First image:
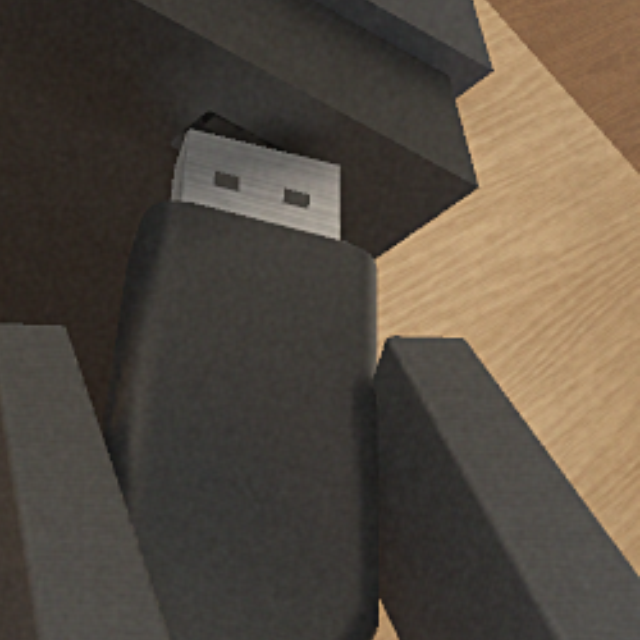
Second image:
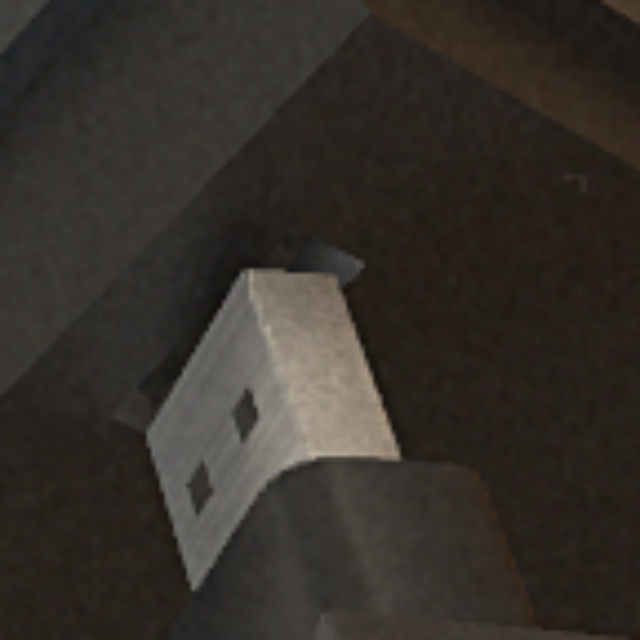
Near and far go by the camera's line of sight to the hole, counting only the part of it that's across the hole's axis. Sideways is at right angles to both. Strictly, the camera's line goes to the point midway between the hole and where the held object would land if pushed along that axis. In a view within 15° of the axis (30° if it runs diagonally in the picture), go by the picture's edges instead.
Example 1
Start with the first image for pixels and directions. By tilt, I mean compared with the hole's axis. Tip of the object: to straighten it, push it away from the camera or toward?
Toward
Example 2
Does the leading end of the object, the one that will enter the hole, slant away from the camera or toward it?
away
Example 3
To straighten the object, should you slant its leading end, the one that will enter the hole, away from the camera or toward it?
toward
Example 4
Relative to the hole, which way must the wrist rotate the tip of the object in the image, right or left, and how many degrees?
Left, 8 degrees
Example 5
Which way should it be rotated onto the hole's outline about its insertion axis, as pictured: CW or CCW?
CW
